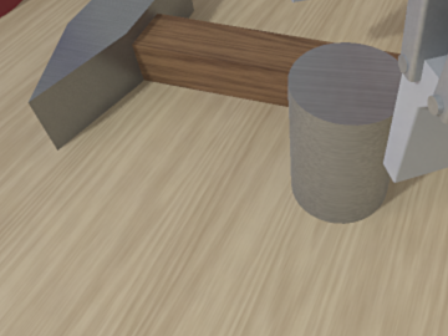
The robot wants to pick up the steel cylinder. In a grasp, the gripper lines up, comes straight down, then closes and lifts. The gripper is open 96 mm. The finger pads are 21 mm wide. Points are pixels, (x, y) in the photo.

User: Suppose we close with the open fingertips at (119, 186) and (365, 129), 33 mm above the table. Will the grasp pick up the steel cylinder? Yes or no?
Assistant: No
